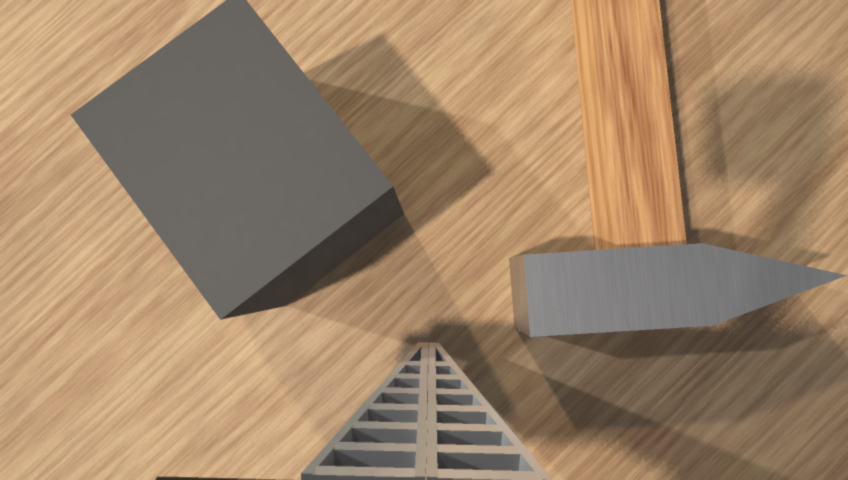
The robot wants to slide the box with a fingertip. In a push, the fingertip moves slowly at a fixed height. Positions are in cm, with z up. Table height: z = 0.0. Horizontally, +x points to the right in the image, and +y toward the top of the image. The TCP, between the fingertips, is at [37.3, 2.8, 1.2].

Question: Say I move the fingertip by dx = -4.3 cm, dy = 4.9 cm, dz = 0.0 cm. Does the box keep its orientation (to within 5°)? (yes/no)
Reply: yes

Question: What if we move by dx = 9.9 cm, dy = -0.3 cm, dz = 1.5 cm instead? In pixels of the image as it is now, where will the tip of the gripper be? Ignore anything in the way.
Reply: [743, 372]

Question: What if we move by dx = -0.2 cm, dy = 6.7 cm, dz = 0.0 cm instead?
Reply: [423, 167]

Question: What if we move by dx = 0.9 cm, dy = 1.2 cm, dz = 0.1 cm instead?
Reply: [452, 318]

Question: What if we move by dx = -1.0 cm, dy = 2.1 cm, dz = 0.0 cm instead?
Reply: [400, 294]
